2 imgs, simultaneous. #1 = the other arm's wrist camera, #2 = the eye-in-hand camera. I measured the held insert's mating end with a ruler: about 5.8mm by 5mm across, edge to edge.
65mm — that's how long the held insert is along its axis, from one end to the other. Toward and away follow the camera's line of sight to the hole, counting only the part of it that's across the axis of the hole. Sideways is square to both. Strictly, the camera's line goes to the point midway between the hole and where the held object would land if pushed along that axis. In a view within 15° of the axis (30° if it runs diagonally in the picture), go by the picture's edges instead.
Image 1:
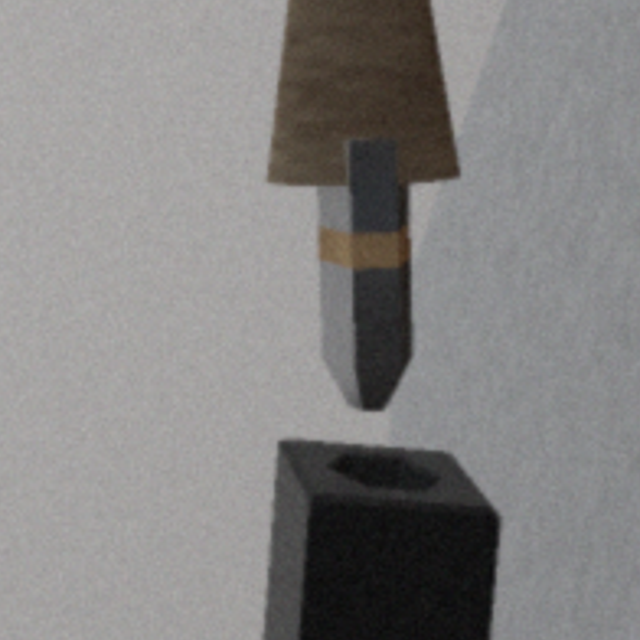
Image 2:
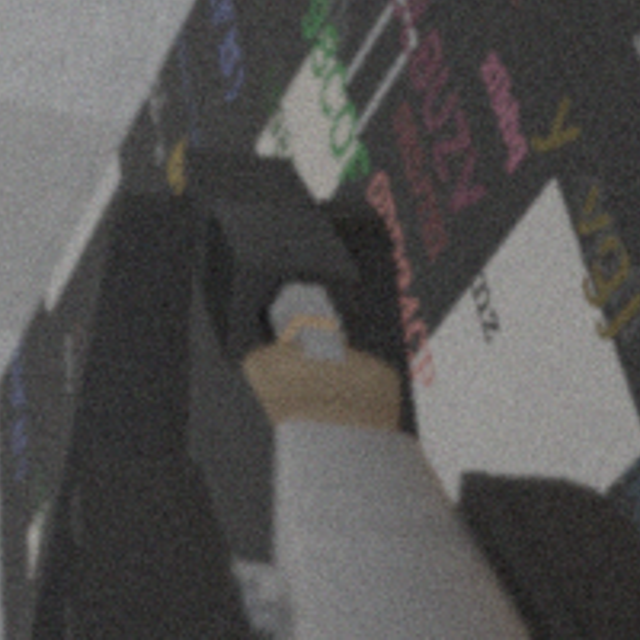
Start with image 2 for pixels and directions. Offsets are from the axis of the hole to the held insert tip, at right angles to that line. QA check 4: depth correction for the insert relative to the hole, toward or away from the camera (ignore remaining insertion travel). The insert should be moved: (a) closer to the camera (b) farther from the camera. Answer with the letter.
b
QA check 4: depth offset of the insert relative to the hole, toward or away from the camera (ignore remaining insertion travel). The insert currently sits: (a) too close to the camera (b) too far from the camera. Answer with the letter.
a
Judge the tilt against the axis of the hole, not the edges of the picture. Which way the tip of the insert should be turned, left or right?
It should be turned to the left.
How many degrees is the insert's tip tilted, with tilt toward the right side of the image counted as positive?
4.7°
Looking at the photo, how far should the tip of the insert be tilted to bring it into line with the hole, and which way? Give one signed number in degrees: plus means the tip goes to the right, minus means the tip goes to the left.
-4.7°
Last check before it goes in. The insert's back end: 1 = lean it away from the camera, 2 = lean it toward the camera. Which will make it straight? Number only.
1
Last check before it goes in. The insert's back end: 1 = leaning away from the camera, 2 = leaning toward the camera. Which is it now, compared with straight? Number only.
2
